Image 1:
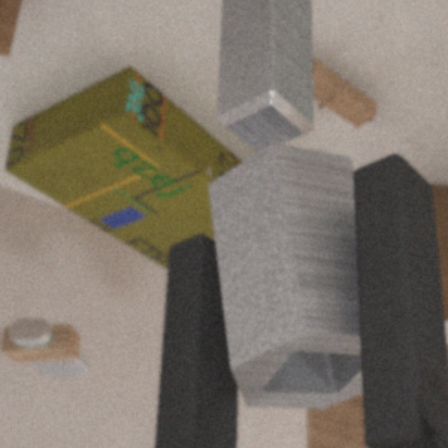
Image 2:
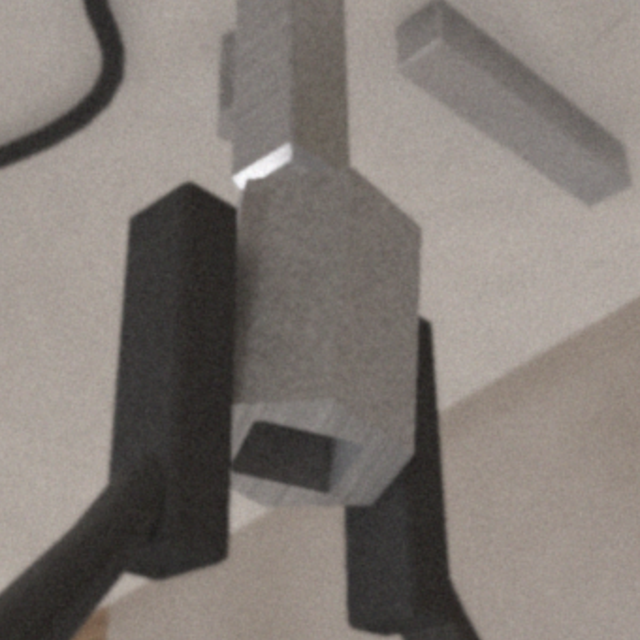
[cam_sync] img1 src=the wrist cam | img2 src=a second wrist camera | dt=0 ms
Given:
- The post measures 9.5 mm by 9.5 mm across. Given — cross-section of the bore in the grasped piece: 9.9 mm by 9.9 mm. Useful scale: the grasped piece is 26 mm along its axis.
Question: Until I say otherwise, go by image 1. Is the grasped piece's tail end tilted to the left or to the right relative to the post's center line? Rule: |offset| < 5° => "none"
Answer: right

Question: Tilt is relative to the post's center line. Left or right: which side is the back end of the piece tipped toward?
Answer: Right

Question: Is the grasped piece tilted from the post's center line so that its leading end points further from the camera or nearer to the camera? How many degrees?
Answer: 5° further

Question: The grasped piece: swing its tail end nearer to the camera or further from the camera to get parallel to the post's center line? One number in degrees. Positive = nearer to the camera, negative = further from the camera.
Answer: -5

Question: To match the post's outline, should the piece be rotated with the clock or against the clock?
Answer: with

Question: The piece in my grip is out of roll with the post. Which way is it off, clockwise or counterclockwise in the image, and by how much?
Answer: Counterclockwise, by 30°.

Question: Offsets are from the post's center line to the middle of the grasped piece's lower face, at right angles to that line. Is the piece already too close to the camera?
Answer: No

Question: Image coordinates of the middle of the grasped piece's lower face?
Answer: (284, 194)

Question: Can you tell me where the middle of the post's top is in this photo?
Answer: (265, 130)

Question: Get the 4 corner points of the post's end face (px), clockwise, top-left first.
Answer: (222, 126), (271, 102), (307, 134), (260, 156)

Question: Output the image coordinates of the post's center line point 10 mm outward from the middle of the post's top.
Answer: (264, 194)

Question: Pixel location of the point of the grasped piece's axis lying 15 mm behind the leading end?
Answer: (302, 291)

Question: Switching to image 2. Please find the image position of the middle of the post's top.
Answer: (291, 189)

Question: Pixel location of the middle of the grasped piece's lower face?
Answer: (319, 234)

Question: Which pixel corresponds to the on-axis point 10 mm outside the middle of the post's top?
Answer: (291, 268)

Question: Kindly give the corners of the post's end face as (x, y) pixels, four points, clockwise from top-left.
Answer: (238, 188), (292, 156), (343, 190), (290, 219)

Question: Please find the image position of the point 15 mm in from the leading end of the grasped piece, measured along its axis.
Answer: (306, 355)

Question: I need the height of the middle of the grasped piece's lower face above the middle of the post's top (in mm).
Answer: 7.8

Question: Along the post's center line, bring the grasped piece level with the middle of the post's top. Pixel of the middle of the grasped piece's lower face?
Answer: (318, 172)

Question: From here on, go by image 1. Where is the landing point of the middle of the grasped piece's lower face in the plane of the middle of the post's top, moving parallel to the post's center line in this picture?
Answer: (284, 145)

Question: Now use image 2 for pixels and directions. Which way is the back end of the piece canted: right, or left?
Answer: It's canted left.

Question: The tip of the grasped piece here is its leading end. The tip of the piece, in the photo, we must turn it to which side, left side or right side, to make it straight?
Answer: left

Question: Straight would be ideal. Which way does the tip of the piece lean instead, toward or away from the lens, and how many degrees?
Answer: Away from the lens, 8°

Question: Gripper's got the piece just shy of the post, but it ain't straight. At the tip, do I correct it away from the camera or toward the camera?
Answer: Toward
